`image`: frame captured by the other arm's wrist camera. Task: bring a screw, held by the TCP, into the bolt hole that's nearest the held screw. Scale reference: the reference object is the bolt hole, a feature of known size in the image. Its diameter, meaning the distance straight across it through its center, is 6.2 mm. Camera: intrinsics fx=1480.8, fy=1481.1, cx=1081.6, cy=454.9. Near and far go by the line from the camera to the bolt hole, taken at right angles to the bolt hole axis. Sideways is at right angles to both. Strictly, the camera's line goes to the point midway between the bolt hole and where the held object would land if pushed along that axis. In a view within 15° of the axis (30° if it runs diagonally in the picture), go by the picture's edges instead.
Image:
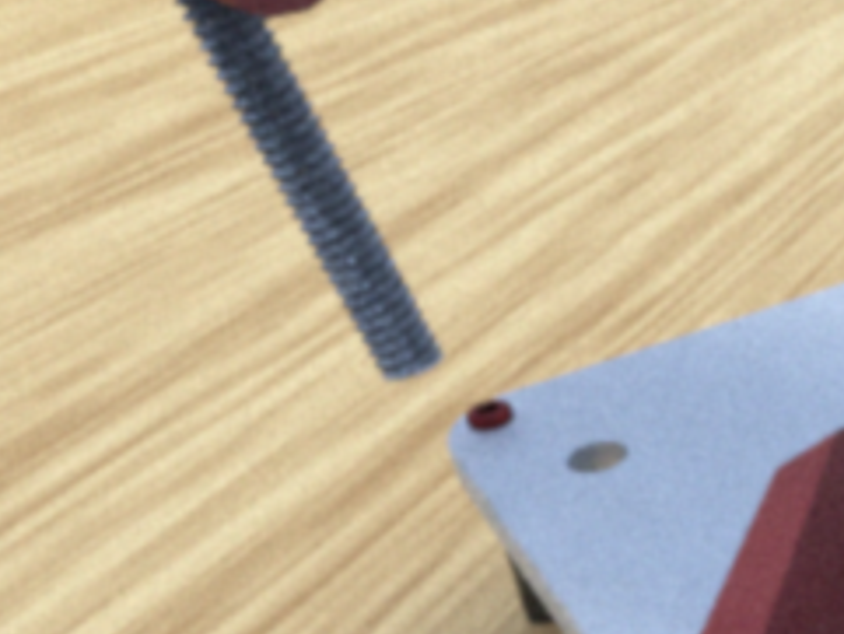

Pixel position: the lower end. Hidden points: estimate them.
(414, 366)
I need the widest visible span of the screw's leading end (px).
67
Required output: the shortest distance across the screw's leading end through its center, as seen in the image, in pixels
21
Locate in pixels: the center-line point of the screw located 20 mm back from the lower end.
(305, 166)
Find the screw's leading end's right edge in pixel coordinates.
(444, 354)
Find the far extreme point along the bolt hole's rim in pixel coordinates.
(592, 443)
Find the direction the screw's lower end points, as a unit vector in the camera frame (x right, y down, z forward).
[0.23, 0.82, 0.52]
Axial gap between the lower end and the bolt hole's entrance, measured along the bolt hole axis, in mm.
15.9 mm
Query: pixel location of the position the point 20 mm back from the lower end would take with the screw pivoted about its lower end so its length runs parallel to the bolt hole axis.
(348, 160)
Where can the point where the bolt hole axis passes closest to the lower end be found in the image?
(561, 318)
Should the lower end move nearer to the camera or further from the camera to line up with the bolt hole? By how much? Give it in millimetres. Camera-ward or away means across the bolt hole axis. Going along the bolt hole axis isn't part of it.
3.4 mm further
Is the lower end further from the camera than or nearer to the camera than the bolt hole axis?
Nearer
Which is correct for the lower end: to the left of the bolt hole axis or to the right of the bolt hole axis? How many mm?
13.9 mm left
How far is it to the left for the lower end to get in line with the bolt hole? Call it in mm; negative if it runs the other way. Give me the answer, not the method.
-13.9
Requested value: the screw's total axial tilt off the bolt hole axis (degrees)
10.8
